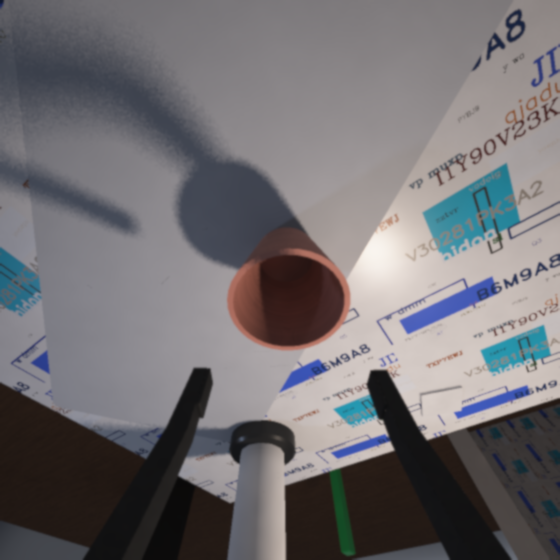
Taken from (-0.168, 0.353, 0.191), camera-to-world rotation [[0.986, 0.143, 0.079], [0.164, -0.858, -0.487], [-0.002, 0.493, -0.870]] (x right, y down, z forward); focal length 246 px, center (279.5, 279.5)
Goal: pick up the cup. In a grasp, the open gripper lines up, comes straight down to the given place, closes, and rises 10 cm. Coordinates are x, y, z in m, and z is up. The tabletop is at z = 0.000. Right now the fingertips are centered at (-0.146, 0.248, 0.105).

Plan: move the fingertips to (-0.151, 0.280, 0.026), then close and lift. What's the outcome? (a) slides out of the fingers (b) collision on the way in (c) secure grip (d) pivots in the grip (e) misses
c

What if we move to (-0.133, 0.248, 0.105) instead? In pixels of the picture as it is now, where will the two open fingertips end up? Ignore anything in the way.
(236, 378) and (390, 379)

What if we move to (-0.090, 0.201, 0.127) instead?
(301, 478) and (448, 479)
